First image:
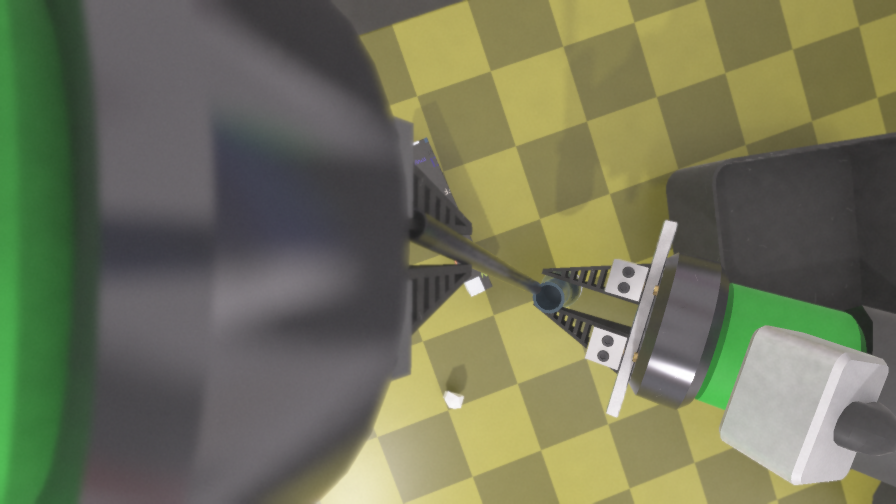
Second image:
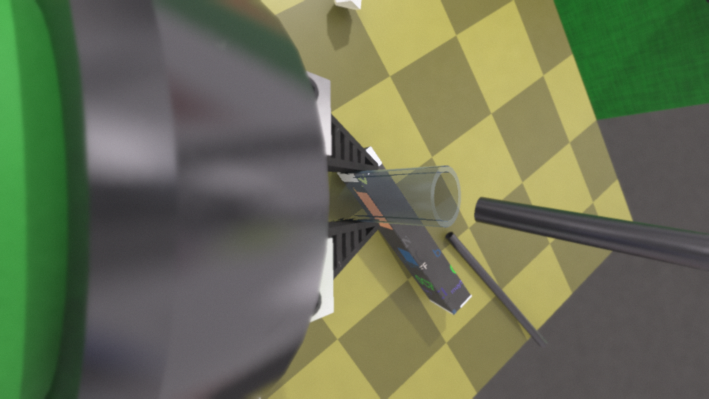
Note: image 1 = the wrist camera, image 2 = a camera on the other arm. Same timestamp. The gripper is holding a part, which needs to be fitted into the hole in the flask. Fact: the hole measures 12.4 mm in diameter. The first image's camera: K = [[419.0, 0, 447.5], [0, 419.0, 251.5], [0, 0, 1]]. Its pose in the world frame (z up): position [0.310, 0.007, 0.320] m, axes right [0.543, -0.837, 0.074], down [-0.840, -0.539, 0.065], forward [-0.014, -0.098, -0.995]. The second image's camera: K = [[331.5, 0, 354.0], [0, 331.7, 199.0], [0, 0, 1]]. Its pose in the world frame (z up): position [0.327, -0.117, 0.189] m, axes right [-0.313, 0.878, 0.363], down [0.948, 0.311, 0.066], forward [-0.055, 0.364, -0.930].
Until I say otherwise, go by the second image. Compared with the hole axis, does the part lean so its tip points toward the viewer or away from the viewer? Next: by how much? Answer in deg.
Toward, 4°
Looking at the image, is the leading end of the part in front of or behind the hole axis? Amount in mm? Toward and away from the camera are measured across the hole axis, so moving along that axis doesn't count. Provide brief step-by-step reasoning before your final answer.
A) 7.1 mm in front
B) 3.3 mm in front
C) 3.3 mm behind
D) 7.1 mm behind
Tip at (479, 209), hole at (446, 196)
Gap along the axis ≈ 5.2 mm
Pushed straight in, it lands at (459, 208)
Its miss has a component of 13.1 px away from the viewer
Scale that way ≈ 1.84 px/mm
Offset = 13.1 / 1.84 = 7.1 mm
=> D
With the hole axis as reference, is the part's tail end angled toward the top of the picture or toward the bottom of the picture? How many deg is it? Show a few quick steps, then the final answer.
Tip at (479, 209)
30 mm back along its center line: (631, 238)
If it were straight, that would be at (633, 213)
The difference has a component of 24.9 px toward the bottom of the picture
At about 5.17 px/mm, that's 24.9 / 5.17 = 4.8 mm
Its tail end leans asin(4.8 / 30) = 9° that way, so its tip points toward the top of the picture
=> Down, 9°
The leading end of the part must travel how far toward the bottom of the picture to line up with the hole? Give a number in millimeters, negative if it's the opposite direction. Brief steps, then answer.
Tip at (479, 209), hole at (446, 196)
Gap along the axis ≈ 5.2 mm
Pushed straight in, it lands at (459, 208)
Its miss has a component of 12.2 px toward the bottom of the picture
Scale that way ≈ 3.9 px/mm
Offset = 12.2 / 3.9 = 3.1 mm
=> -3.1
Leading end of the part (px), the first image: (534, 287)
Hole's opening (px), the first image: (548, 297)
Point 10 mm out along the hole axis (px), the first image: (545, 299)
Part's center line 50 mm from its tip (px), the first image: (510, 275)
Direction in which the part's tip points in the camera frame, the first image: [0.37, 0.17, 0.91]
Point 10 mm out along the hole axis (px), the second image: (487, 196)
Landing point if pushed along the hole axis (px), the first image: (536, 286)
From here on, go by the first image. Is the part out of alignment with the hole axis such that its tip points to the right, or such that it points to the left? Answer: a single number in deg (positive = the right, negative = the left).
1
